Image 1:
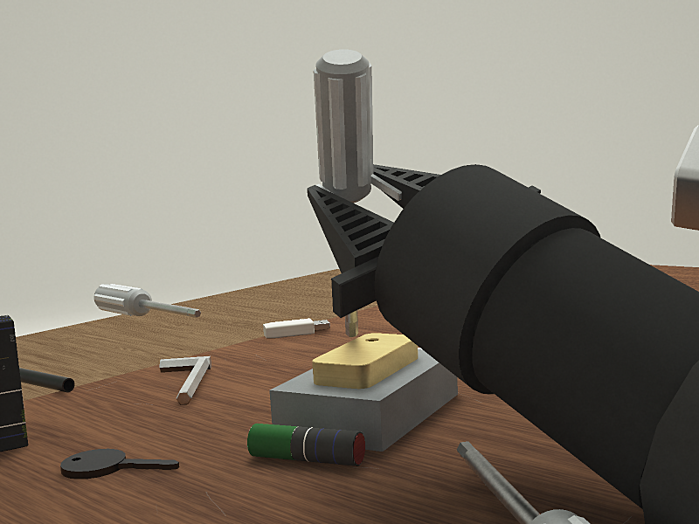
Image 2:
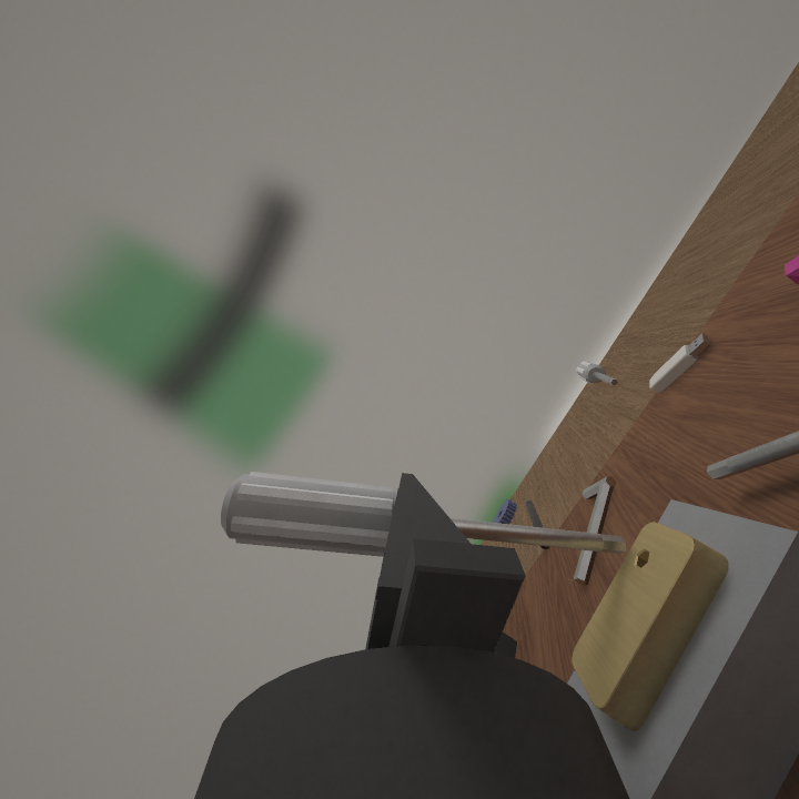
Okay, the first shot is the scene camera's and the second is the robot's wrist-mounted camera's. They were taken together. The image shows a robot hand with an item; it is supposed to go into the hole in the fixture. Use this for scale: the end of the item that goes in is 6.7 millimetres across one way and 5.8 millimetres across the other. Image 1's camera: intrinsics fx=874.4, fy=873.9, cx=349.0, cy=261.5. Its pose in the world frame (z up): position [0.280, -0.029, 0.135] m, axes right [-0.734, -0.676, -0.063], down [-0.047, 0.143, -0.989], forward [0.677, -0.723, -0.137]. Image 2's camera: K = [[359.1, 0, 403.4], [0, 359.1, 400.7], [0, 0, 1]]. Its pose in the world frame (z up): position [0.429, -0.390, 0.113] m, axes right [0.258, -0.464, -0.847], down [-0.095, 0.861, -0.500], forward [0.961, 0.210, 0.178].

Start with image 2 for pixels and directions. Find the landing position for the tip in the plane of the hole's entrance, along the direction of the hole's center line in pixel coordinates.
(627, 548)
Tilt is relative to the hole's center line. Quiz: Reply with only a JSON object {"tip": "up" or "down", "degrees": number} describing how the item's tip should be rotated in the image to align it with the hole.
{"tip": "down", "degrees": 23}
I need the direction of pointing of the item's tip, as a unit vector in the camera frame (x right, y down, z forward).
[0.99, 0.13, 0.10]
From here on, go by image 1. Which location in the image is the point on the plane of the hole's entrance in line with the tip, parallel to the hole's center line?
(352, 338)
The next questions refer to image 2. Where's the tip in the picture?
(621, 545)
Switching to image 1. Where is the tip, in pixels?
(352, 333)
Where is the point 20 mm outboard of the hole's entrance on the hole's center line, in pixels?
(369, 301)
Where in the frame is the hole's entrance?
(372, 339)
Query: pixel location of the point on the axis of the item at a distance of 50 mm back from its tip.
(349, 254)
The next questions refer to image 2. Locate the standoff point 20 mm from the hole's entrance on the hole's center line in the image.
(590, 527)
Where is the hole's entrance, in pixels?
(641, 558)
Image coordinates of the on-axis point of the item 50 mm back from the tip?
(500, 532)
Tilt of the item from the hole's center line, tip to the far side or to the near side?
far side
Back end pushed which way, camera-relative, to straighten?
Away from the camera.
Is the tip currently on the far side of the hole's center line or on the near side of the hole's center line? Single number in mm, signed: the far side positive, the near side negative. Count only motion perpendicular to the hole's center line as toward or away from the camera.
+12
